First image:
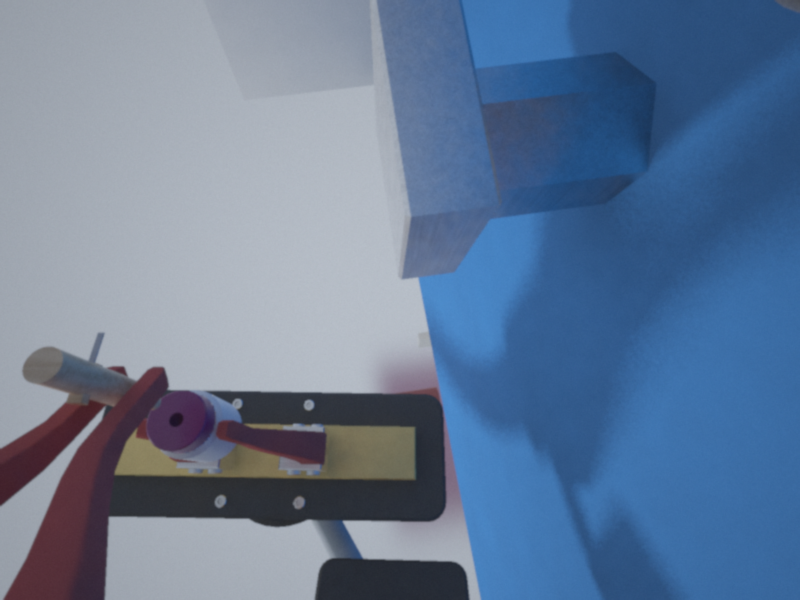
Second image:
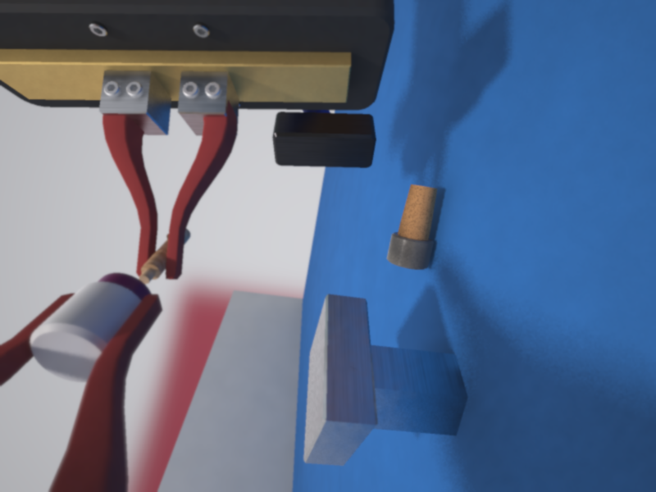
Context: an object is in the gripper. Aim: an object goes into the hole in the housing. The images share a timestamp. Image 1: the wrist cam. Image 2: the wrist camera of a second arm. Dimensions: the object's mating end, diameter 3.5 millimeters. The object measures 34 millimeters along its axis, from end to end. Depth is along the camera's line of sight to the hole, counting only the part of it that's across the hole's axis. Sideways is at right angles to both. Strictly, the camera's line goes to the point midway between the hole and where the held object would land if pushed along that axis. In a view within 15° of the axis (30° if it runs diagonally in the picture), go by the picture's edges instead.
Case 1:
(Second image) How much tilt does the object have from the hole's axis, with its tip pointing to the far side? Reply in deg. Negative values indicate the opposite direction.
0
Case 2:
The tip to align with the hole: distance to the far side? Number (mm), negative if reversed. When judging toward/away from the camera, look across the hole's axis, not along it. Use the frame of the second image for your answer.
-2
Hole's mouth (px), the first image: [176, 419]
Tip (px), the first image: [154, 402]
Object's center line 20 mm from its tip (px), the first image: [98, 383]
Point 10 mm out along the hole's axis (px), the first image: [155, 413]
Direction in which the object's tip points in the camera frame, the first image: [0.00, 0.41, 0.91]
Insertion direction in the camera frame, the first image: [-0.01, 0.41, 0.91]
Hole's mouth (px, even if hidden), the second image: [125, 294]
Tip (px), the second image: [144, 279]
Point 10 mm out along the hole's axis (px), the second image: [142, 275]
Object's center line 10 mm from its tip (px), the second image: [157, 263]
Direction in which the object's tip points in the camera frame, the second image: [0.00, 0.49, -0.87]
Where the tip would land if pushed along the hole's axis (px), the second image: [126, 300]
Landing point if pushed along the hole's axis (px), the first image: [176, 410]
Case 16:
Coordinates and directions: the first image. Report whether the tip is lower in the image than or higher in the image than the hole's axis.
Higher
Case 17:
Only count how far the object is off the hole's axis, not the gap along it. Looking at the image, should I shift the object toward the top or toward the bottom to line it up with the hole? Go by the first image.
Shift it toward the bottom of the image.
